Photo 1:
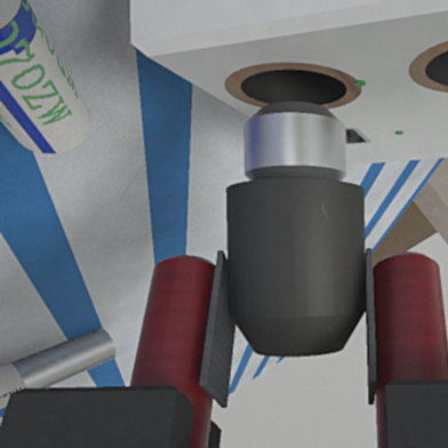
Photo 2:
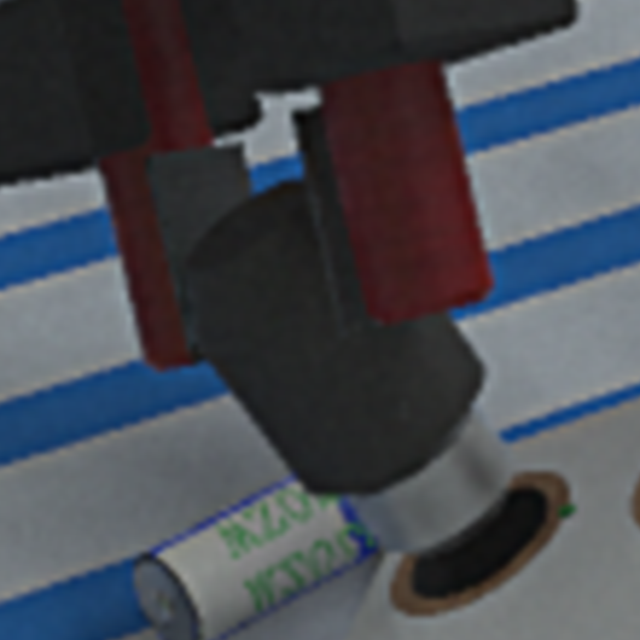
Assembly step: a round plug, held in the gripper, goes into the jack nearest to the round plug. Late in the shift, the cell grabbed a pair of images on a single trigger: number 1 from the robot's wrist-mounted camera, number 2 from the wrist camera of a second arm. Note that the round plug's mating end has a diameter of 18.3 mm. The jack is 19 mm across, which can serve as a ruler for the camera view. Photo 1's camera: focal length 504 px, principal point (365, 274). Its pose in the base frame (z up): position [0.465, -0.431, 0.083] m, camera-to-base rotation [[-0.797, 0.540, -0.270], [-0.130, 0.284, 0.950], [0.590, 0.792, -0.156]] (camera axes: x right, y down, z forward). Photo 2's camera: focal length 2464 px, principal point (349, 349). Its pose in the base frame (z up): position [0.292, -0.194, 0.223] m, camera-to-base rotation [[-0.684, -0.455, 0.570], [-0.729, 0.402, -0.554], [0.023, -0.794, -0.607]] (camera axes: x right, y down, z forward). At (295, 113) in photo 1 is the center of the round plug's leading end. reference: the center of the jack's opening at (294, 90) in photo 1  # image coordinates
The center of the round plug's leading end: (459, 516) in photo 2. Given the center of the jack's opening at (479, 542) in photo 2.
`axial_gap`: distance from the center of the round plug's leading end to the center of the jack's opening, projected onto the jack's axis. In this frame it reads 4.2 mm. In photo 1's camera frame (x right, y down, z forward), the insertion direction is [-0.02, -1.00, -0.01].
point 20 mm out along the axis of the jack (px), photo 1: (296, 200)
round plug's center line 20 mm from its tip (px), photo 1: (297, 223)
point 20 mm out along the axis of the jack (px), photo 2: (383, 411)
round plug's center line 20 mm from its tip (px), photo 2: (362, 383)
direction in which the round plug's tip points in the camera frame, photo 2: [0.55, 0.76, 0.35]
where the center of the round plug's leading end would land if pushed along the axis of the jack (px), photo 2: (478, 543)
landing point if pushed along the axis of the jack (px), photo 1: (294, 90)

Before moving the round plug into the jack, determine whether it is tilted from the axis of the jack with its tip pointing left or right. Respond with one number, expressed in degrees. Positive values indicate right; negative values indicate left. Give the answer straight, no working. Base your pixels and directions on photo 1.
0

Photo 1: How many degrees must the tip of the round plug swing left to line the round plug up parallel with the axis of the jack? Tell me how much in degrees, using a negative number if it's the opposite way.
0

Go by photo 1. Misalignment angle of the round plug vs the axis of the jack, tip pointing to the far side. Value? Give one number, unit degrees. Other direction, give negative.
0
